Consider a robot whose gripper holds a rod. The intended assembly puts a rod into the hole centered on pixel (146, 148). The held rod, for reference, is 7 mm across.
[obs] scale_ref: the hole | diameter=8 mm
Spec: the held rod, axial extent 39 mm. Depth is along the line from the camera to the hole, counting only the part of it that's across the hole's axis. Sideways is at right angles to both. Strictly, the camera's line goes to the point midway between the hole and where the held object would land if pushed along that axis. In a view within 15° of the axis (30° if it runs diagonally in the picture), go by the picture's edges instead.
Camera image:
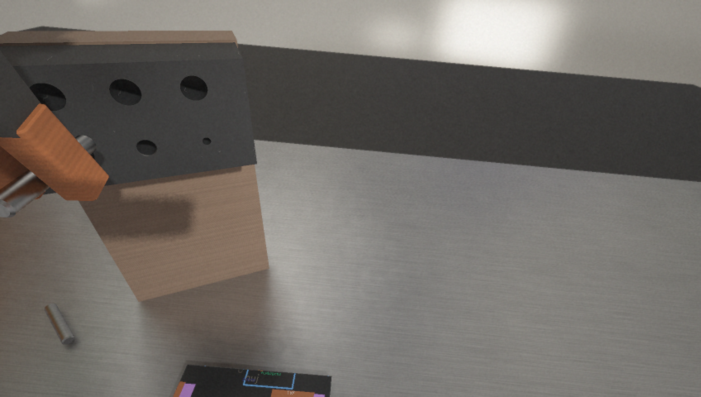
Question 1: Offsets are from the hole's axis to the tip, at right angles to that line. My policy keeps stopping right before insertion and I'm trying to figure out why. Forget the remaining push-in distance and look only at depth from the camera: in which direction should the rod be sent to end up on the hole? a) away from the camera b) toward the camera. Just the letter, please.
a
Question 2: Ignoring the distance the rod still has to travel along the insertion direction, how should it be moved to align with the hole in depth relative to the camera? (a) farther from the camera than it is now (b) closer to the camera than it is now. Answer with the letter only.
a
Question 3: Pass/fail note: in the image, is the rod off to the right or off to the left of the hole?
Off to the left
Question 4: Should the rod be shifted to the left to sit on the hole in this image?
No
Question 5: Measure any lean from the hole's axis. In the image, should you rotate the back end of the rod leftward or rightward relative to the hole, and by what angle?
Rightward, 17°
